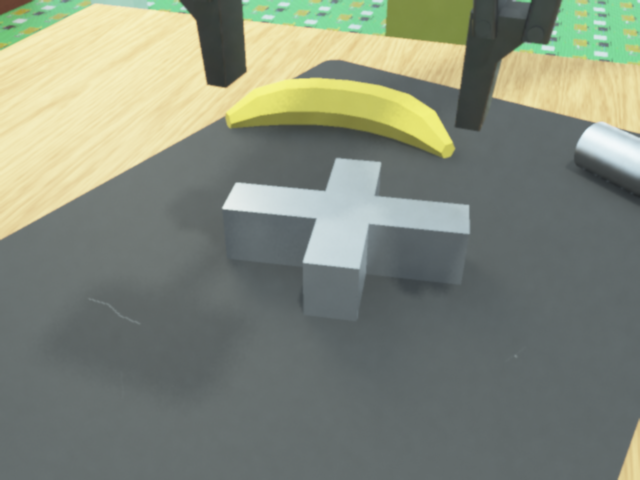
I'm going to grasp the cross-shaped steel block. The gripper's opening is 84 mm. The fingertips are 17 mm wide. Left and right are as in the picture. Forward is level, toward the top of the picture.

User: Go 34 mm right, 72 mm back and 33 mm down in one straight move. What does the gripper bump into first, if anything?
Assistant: Nothing
